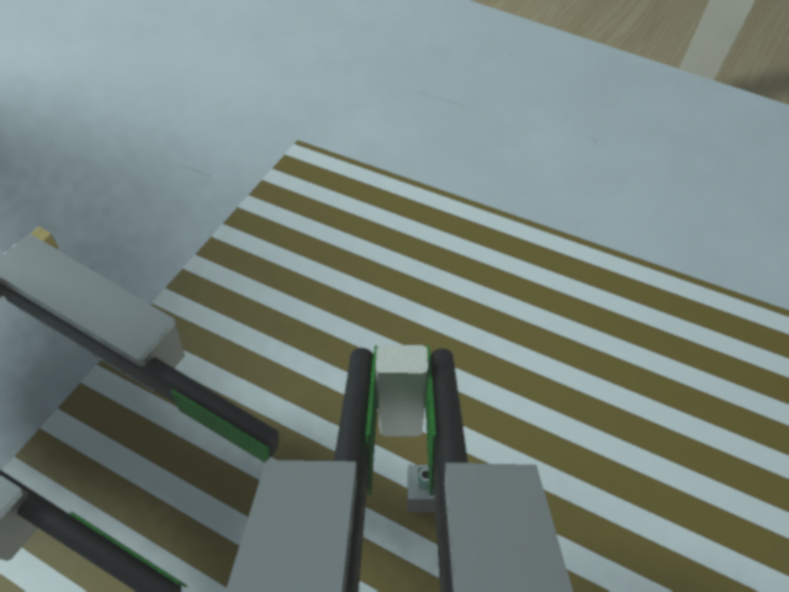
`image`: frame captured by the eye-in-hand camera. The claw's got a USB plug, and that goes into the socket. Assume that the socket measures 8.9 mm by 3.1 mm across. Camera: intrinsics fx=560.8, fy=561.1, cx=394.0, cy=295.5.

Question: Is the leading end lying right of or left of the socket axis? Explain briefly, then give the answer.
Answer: Leading end at (401, 432), socket at (433, 474)
Gap along the axis ≈ 43.8 mm
Pushed straight in, it lands at (401, 475)
Its miss has a component of 32.0 px left
Scale that way ≈ 2.68 px/mm
Offset = 32.0 / 2.68 = 11.9 mm
So: Left
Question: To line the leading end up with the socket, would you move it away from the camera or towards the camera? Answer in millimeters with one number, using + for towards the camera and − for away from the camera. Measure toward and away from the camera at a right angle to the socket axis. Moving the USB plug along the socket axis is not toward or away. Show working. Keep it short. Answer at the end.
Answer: Leading end at (401, 432), socket at (433, 474)
Gap along the axis ≈ 43.8 mm
Pushed straight in, it lands at (401, 475)
Its miss has a component of 4.0 px towards the camera
Scale that way ≈ 2.69 px/mm
Offset = 4.0 / 2.69 = 1.5 mm
So: -1.5
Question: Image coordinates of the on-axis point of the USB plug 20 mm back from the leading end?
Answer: (401, 406)
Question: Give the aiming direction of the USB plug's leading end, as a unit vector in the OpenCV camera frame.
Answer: [0.01, 0.56, 0.83]
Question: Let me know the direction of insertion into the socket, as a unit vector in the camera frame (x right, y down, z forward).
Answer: [0.01, 0.56, 0.83]
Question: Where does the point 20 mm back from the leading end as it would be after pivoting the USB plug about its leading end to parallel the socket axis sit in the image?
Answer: (401, 406)
